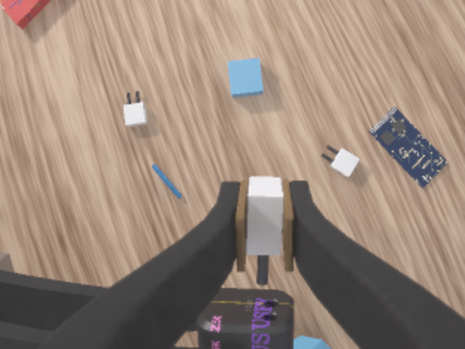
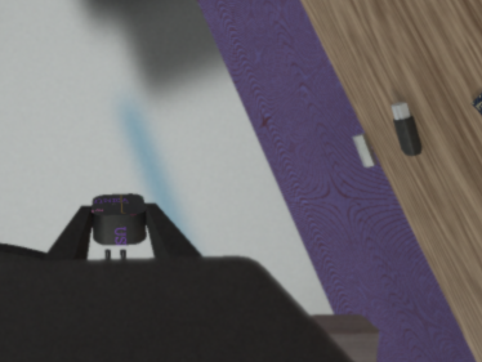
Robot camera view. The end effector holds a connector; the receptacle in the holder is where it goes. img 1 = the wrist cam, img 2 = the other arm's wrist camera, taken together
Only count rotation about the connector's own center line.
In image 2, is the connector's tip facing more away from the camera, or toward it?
toward
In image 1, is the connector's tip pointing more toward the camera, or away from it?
away
